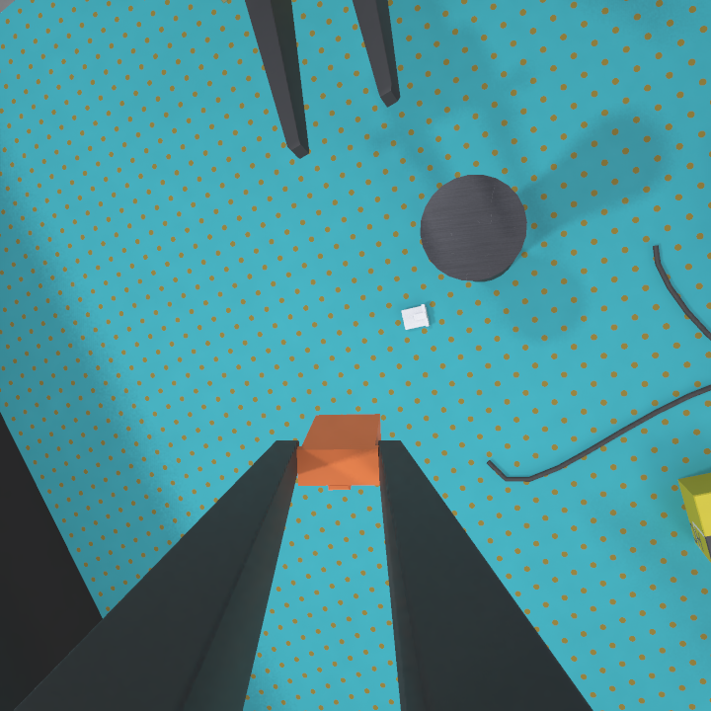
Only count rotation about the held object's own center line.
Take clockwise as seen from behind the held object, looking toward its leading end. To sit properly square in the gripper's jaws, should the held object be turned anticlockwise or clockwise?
Clockwise
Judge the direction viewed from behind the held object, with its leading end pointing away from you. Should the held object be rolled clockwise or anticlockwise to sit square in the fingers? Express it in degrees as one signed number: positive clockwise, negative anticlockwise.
3
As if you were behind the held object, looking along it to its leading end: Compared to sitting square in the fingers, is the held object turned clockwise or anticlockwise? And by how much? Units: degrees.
Anticlockwise, 3°
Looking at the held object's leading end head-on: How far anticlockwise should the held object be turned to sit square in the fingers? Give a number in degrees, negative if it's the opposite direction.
3
